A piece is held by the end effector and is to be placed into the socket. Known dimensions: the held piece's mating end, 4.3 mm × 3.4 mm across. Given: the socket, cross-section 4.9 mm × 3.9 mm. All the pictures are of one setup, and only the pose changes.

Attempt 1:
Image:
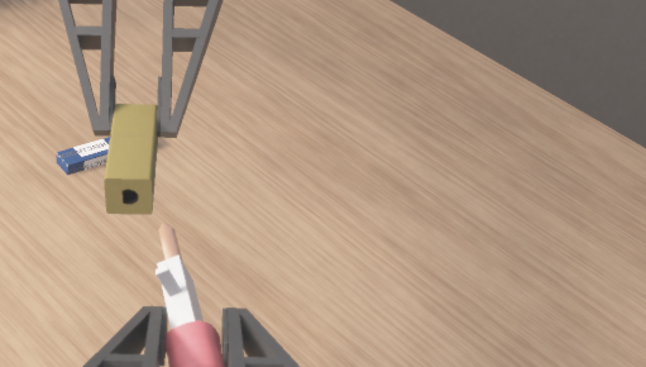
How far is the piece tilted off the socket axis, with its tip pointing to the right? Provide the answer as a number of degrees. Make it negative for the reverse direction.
-11.5
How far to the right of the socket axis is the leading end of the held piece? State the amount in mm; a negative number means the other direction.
9
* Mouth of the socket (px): [128, 196]
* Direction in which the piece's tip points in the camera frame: [-0.18, -0.69, 0.70]
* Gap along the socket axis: 10 mm

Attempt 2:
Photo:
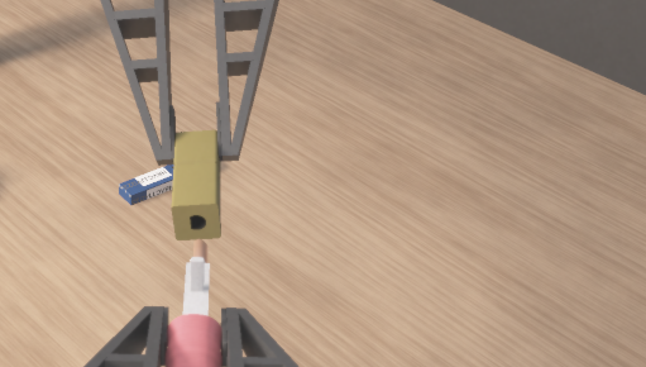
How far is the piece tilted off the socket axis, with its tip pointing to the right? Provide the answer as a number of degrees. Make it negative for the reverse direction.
1.0
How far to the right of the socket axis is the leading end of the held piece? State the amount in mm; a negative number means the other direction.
1
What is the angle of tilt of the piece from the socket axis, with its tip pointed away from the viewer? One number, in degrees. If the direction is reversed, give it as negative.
8.8
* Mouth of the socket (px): [196, 222]
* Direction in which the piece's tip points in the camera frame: [0.03, -0.56, 0.83]
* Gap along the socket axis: 8 mm

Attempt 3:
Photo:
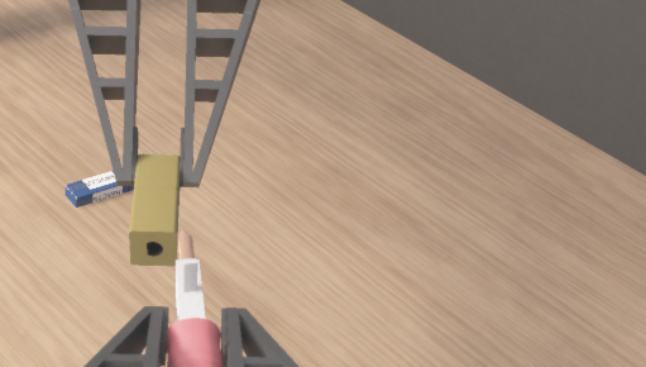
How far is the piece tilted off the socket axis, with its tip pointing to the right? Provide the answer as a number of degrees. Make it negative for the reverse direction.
-4.5
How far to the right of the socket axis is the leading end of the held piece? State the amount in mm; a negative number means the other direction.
7
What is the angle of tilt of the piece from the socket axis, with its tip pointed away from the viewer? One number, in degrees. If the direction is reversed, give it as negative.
4.1
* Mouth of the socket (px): [153, 249]
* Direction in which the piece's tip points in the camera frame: [-0.07, -0.63, 0.77]
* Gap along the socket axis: 2 mm

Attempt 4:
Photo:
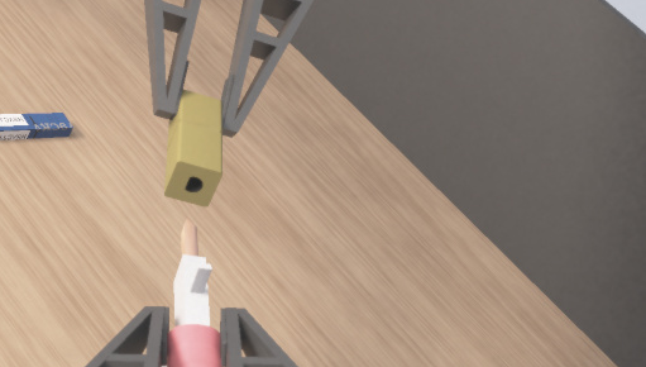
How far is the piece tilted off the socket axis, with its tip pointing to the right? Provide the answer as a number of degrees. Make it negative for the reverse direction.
-3.1
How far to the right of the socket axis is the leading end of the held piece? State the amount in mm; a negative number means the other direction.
-1
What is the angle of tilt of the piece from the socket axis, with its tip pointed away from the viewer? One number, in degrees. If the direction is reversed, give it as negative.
-3.5
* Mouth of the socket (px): [193, 184]
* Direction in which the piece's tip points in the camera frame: [-0.04, -0.73, 0.69]
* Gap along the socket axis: 10 mm

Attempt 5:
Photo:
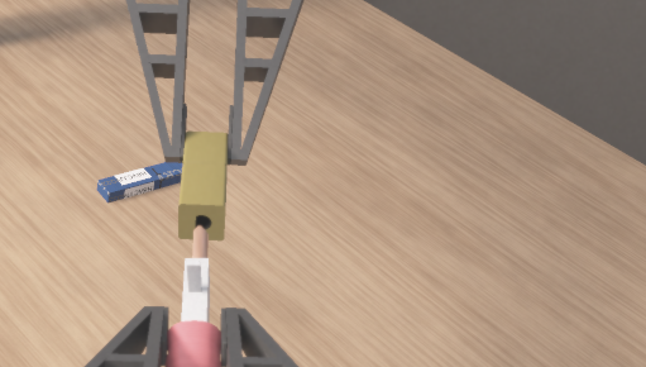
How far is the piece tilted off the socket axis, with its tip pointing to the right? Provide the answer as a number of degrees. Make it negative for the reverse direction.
-0.9
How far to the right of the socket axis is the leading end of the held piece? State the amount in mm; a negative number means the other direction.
0
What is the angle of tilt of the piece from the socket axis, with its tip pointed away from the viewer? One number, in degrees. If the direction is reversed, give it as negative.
0.1
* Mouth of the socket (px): [201, 222]
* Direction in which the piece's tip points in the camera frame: [0.03, -0.67, 0.74]
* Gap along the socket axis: 7 mm
